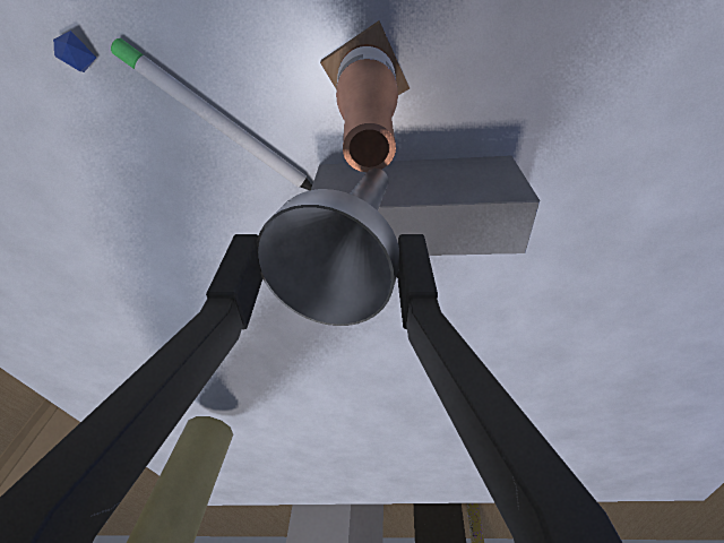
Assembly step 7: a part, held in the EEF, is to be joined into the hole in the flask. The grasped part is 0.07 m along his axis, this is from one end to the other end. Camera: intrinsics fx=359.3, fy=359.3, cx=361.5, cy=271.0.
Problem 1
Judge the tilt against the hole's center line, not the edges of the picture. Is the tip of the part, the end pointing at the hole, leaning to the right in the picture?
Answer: Yes
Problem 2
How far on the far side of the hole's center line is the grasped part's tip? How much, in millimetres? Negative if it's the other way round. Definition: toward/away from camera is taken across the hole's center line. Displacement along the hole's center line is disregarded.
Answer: 12.6
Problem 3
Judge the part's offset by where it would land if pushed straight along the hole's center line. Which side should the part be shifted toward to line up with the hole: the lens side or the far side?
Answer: the lens side
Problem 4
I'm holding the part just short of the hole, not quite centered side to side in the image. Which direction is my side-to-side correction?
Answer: Leftward.
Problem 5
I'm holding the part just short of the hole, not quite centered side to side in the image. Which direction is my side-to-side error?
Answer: Rightward.
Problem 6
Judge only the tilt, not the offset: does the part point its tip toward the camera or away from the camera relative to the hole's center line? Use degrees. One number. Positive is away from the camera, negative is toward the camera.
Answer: 13
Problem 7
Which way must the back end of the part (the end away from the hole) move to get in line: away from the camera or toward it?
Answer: Away from the camera
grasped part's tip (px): [376, 180]
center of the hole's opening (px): [369, 149]
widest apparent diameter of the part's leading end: 25 px
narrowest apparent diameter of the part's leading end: 23 px
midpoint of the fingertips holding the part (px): [330, 251]
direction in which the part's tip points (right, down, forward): [0.24, -0.56, 0.79]
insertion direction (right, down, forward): [-0.01, -0.73, 0.68]
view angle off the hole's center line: 28°
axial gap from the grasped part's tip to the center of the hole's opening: 3.7 mm
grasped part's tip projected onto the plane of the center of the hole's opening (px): [376, 175]
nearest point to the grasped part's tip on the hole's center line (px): [369, 153]
